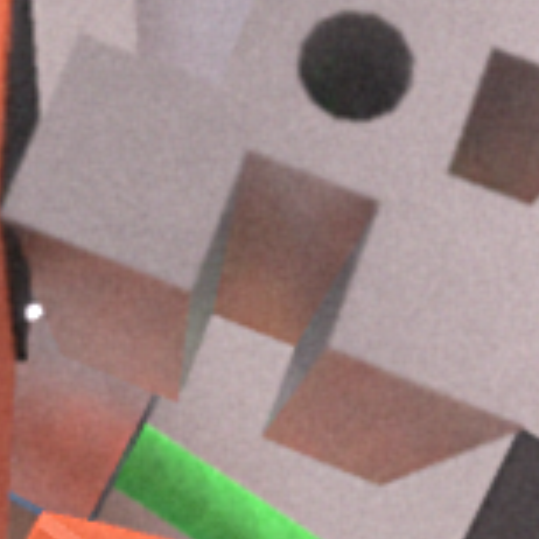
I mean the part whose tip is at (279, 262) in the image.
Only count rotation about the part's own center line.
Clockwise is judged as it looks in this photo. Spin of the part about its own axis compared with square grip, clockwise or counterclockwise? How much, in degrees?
21.9° clockwise

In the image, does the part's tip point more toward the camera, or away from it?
away
